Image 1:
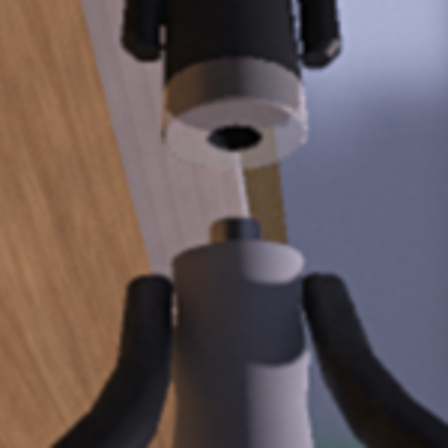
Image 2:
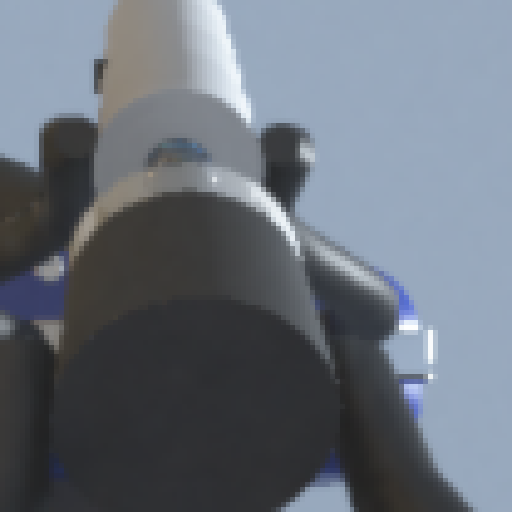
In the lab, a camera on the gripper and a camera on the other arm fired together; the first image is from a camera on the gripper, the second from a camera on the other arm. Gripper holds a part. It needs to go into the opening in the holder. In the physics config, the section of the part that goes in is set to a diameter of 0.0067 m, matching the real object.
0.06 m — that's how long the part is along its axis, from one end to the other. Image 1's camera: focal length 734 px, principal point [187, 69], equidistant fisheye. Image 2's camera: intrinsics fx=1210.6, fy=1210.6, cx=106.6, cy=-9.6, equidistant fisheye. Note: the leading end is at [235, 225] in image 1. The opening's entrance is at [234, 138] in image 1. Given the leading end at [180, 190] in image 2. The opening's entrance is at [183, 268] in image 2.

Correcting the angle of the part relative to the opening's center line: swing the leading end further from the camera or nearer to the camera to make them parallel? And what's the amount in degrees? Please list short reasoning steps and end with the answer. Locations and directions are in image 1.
Leading end at [235, 225]
20 mm back along its center line: [240, 379]
If it were straight, that would be at [240, 379]
The difference has a component of 0.0 px nearer to the camera
At about 1.47 px/mm, that's 0.0 / 1.47 = 0.0 mm
Its rear end leans asin(0.0 / 20) = 0° that way
=> 0 degrees
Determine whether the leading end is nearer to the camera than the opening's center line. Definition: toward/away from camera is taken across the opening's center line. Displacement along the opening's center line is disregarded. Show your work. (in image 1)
Image 1: leading end at [235, 225], opening at [234, 138]
Image 2: leading end at [180, 190], opening at [183, 268]
Let g be the gap along the axis, d the offset away from image 1's camera, and s the offset to the right in image 1
s ≈ -0.3 mm
In image 1 it looks 11.1 mm out along the axis: 0.87 g + 0.49 d = 11.1
In image 2 it looks 7.1 mm out along the axis: 0.44 g + 0.88 d - 0.2 s = 7.1
Solving: g = 11.5 mm, d = 2.3 mm
=> no
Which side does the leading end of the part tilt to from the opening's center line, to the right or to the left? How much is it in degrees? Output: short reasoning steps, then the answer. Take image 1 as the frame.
Leading end at [235, 225]
20 mm back along its center line: [240, 379]
If it were straight, that would be at [240, 379]
The difference has a component of 0.0 px to the right
At about 8.52 px/mm, that's 0.0 / 8.52 = 0.0 mm
Its rear end leans asin(0.0 / 20) = 0° that way
=> 0 degrees
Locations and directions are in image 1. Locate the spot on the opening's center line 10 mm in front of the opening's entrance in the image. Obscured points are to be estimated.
[237, 207]
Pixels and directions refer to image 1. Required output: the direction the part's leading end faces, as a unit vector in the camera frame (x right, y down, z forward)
[0.00, -0.82, 0.57]
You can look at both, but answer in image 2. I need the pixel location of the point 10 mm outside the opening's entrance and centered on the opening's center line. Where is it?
[180, 220]
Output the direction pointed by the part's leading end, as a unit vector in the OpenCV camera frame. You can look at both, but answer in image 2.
[-0.02, 0.22, -0.97]
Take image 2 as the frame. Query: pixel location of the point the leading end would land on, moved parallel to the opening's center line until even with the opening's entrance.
[184, 242]
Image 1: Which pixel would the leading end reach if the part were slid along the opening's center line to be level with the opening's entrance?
[232, 147]
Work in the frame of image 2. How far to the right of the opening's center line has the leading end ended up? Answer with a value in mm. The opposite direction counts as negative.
0.2
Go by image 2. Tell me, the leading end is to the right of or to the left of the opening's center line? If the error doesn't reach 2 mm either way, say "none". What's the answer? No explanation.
none
